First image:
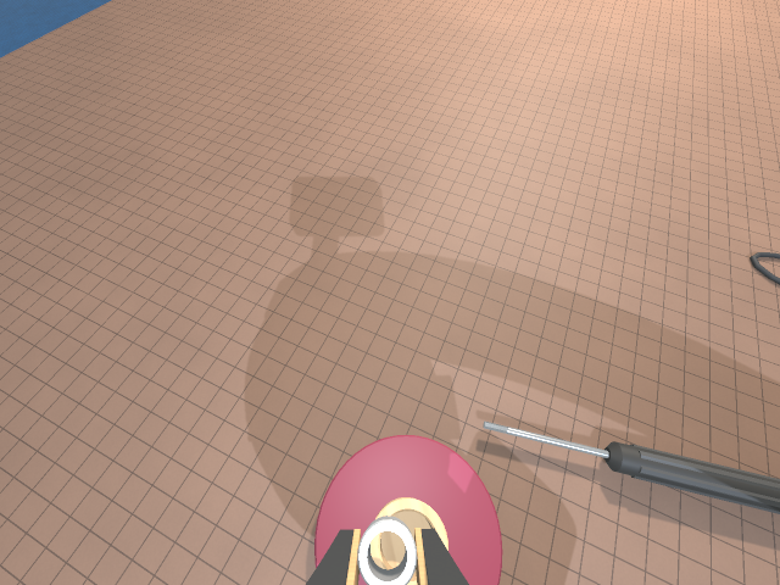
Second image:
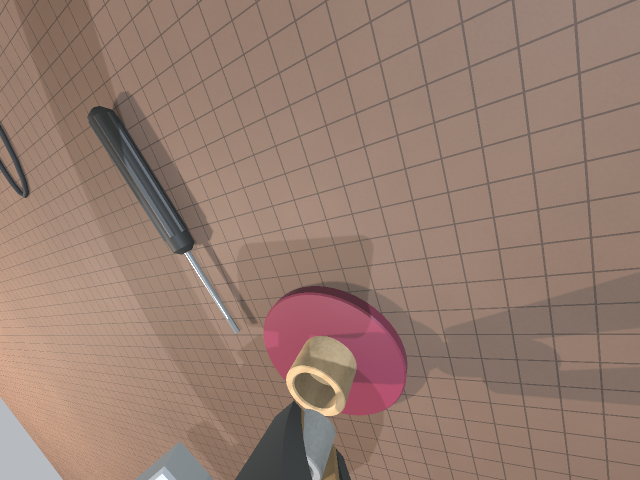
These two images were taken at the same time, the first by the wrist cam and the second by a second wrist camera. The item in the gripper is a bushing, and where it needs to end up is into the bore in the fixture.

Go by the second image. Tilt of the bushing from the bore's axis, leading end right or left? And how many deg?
0°
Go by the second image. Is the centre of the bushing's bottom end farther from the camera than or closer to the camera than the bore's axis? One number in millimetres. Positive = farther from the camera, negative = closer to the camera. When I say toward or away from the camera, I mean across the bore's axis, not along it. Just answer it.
3.9
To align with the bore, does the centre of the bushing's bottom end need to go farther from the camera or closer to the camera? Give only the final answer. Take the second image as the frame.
Closer
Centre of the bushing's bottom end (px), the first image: (387, 547)
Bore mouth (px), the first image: (408, 545)
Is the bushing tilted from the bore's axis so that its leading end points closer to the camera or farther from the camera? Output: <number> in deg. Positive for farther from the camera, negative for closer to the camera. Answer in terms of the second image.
0
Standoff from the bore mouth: 8.9 mm
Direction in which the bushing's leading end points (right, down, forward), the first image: [0.01, 0.50, 0.87]
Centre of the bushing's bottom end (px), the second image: (315, 424)
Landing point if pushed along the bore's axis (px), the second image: (323, 404)
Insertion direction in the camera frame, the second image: [0.39, -0.35, 0.85]
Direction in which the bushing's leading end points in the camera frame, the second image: [0.39, -0.35, 0.85]
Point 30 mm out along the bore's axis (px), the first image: (413, 562)
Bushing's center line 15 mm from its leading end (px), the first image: (387, 555)
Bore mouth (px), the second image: (314, 392)
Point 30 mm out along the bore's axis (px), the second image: (278, 471)
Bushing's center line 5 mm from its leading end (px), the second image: (310, 437)
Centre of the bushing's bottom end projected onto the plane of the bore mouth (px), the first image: (388, 543)
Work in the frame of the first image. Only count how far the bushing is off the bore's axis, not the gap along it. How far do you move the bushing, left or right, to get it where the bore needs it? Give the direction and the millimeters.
6.8 mm right
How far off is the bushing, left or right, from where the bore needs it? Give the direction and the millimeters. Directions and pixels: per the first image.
6.8 mm left
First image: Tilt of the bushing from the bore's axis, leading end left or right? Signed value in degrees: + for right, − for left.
0
